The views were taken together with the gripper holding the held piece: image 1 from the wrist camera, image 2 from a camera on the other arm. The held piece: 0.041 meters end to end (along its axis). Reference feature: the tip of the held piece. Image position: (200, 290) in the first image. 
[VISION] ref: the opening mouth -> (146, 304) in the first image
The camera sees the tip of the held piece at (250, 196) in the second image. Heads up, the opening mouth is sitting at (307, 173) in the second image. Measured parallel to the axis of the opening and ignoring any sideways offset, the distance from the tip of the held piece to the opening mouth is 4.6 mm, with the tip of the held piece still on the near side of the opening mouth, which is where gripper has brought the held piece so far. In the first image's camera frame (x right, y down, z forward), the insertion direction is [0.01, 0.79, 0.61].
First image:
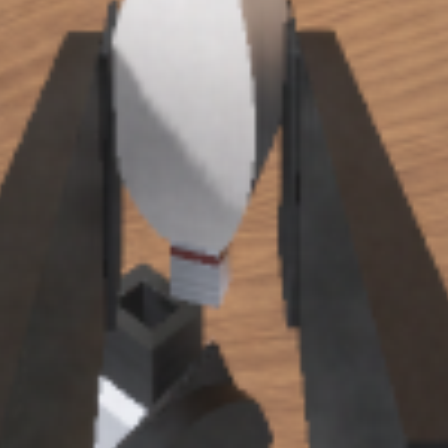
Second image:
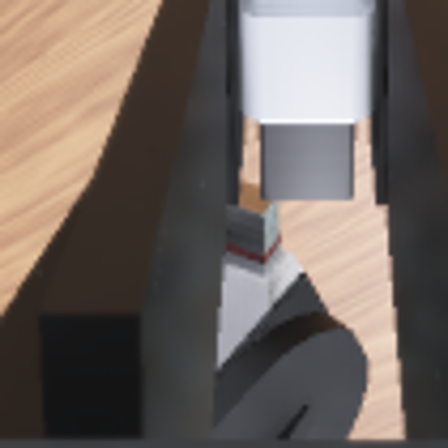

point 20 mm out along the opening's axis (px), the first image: (142, 146)
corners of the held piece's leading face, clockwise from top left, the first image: (182, 271), (230, 283), (219, 309), (171, 297)
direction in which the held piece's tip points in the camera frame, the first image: [0.01, 0.79, 0.61]
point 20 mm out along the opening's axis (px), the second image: (307, 322)
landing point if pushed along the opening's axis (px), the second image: (249, 160)
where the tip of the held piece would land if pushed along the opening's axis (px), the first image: (200, 324)
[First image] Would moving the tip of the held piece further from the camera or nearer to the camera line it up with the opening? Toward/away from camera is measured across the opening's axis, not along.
further
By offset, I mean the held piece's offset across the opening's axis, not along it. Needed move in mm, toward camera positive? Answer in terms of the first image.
-2.7 mm
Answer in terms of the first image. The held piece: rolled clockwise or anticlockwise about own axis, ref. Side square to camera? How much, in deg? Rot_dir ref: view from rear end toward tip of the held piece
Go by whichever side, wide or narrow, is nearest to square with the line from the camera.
Can't tell exactly from this view: somewhere between 28° clockwise and 1° anticlockwise. I'd look again from closer, or from another side.
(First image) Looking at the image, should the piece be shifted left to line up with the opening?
Yes
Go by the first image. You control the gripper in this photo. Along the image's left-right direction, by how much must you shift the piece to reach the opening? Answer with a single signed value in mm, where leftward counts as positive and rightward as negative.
+5.0 mm
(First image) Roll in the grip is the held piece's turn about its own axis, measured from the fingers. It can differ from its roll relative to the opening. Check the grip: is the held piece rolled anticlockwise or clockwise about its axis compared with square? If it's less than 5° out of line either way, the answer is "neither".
clockwise
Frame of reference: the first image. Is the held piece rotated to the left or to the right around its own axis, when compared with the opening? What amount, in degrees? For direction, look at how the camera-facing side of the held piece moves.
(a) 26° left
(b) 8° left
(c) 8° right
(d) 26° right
d
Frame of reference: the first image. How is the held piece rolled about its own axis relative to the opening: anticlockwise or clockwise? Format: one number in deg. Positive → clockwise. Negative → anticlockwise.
-26
